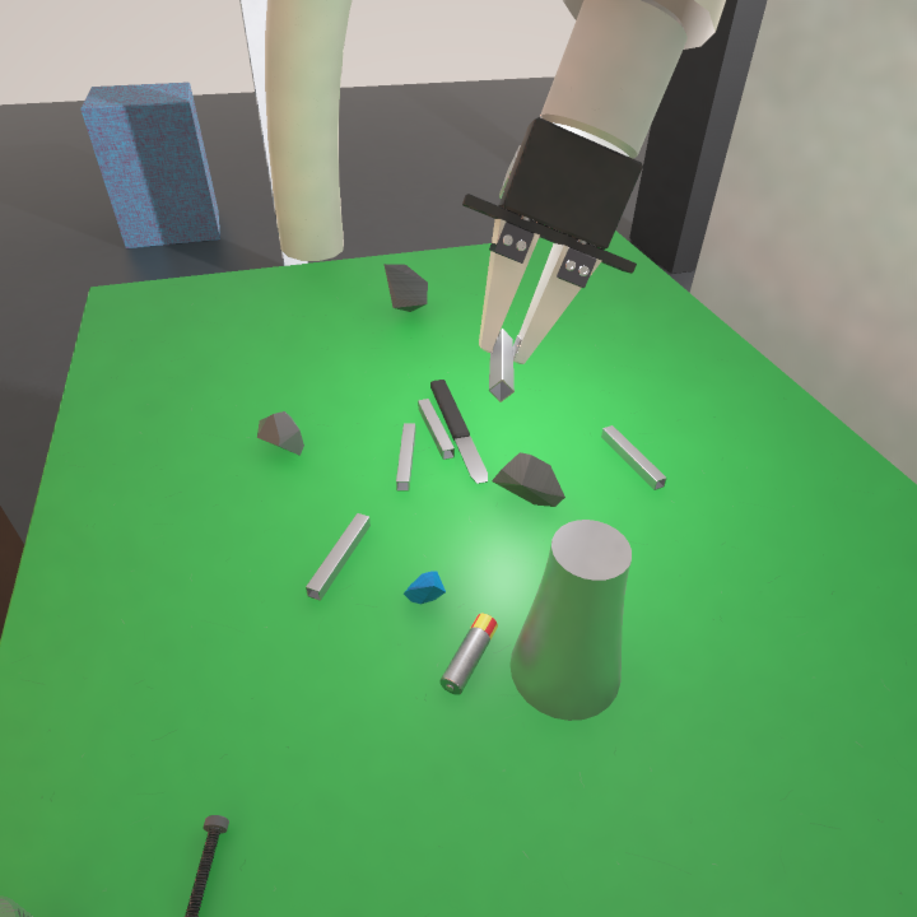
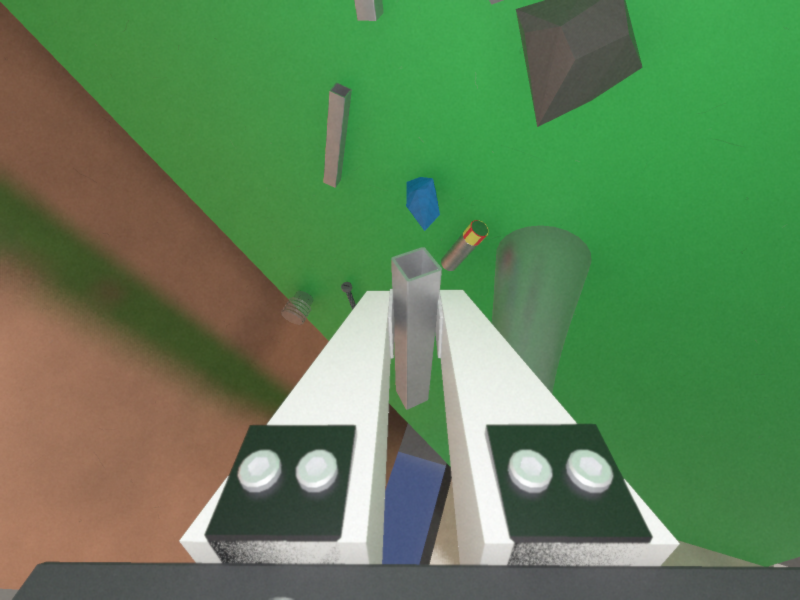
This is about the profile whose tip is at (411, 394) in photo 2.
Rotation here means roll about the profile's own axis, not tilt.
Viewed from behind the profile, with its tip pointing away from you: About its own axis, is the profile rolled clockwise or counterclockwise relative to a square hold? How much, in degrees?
26 degrees counterclockwise
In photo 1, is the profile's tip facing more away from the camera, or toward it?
toward
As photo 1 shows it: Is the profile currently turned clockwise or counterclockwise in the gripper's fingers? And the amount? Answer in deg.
26 degrees clockwise
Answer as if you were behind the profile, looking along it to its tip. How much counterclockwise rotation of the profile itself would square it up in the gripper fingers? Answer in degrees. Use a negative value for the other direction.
-26
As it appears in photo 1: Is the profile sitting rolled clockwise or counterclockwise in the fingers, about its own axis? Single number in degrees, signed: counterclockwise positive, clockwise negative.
-26
